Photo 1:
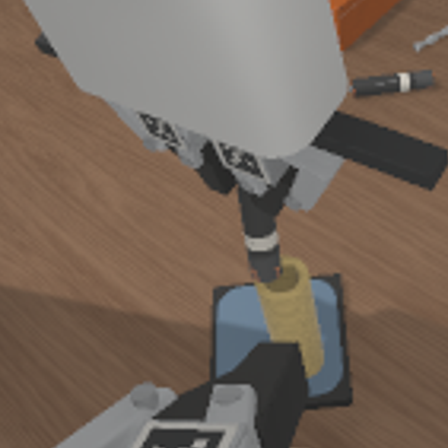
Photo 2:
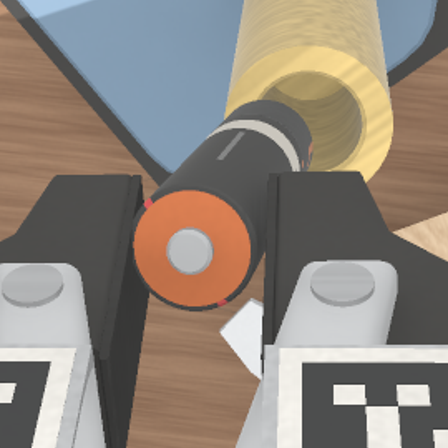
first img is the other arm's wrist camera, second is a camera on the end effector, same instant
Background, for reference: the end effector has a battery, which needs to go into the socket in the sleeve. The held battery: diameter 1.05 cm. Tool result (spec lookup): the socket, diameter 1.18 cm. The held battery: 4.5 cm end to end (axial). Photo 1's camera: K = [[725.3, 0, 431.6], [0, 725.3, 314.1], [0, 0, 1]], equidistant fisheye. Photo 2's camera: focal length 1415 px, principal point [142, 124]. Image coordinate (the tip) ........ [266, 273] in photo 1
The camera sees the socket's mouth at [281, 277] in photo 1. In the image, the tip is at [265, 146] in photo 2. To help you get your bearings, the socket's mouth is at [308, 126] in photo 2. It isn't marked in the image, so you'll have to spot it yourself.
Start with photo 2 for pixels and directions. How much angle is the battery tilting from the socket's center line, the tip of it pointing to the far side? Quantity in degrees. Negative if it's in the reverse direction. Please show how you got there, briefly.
Tip at [265, 146]
30 mm back along its center line: [220, 208]
If it were straight, that would be at [254, 270]
The difference has a component of 56.1 px to the near side
At about 10.17 px/mm, that's 56.1 / 10.17 = 5.5 mm
Its back end leans asin(5.5 / 30) = 11° that way, so its tip points to the far side
Answer: 11

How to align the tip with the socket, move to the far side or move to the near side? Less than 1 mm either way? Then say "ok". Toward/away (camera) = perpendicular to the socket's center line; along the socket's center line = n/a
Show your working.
Photo 2: tip at [265, 146], socket at [308, 126]
Photo 1: tip at [266, 273], socket at [281, 277]
Let g be the gap along the axis, d the offset away from photo 2's camera, and s the offset to the right in photo 2
s ≈ -4.5 mm
In photo 2 it looks 2.3 mm out along the axis: 0.36 g + 0.93 d + 0.04 s = 2.3
In photo 1 it looks 2.5 mm out along the axis: 0.62 g - 0.51 d - 0.59 s = 2.5
Solving: g = 1.5 mm, d = 2.1 mm
Answer: near side

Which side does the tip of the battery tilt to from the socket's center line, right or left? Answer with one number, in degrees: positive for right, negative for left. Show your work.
Tip at [265, 146]
30 mm back along its center line: [220, 208]
If it were straight, that would be at [254, 270]
The difference has a component of 36.5 px left
At about 11.22 px/mm, that's 36.5 / 11.22 = 3.3 mm
Its back end leans asin(3.3 / 30) = 6° that way, so its tip points right
Answer: 6
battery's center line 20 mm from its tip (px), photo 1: [259, 224]
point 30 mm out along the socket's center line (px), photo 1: [267, 216]
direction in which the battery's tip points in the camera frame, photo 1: [-0.03, 0.73, 0.68]
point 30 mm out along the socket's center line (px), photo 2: [306, 245]
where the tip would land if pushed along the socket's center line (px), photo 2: [265, 142]
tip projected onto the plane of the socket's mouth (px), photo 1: [267, 276]

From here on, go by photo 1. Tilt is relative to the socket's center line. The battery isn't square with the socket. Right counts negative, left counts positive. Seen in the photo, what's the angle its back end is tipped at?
-4°
